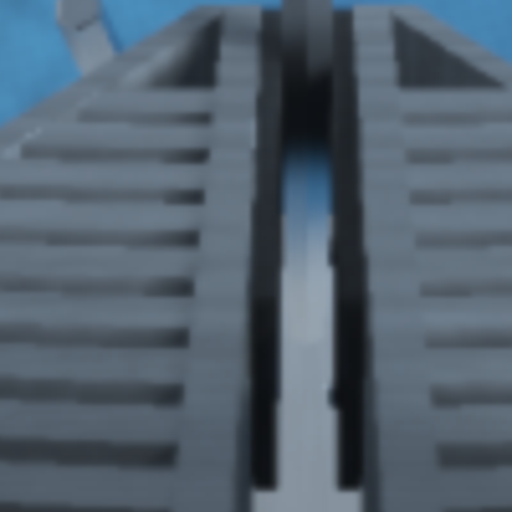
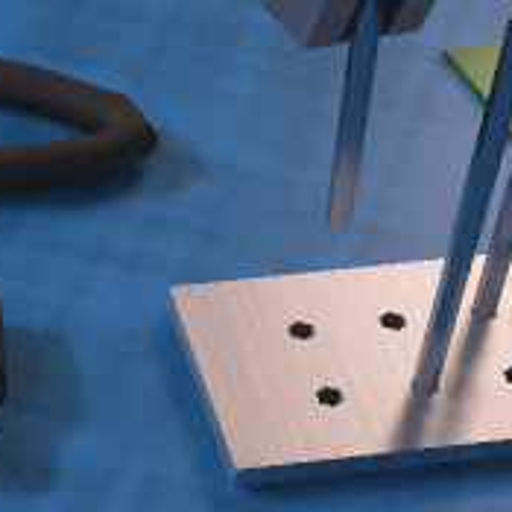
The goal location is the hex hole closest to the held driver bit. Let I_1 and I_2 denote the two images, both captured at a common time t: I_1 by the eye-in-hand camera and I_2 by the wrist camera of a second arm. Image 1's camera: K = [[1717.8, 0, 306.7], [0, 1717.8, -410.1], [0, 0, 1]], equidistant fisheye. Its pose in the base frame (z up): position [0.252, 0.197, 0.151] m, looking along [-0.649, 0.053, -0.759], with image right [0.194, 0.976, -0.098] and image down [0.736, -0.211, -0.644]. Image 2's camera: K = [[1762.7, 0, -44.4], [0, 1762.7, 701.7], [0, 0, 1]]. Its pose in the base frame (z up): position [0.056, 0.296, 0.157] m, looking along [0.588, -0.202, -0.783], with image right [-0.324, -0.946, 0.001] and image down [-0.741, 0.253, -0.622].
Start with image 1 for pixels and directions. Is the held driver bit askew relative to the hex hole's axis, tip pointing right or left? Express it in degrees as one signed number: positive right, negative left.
-6
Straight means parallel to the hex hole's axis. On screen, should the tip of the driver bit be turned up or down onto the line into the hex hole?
up
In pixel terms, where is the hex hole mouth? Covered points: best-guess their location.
(346, 393)
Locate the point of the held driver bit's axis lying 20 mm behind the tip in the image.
(307, 213)
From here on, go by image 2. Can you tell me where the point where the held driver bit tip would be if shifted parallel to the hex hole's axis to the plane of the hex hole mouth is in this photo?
(315, 334)
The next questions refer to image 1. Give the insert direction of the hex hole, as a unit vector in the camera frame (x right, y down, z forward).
[0.10, 0.64, 0.76]
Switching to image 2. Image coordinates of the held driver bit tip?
(338, 220)
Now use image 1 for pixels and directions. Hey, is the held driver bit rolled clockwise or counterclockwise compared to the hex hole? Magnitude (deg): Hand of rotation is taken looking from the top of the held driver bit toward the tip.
Hard to tell from this view: somewhere between 12 deg clockwise and 21 deg counterclockwise. I'd look again from closer, or from another side.
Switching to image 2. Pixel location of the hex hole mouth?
(301, 330)
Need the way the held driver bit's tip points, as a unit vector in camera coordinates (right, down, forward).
[0.08, 0.51, 0.86]
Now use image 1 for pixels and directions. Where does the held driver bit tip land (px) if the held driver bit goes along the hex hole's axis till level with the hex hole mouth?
(327, 382)
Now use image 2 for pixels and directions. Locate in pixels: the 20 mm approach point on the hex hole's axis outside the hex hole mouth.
(326, 203)
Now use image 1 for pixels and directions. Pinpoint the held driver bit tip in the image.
(307, 327)
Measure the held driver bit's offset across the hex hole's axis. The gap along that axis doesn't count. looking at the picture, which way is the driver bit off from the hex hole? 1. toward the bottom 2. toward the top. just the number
2
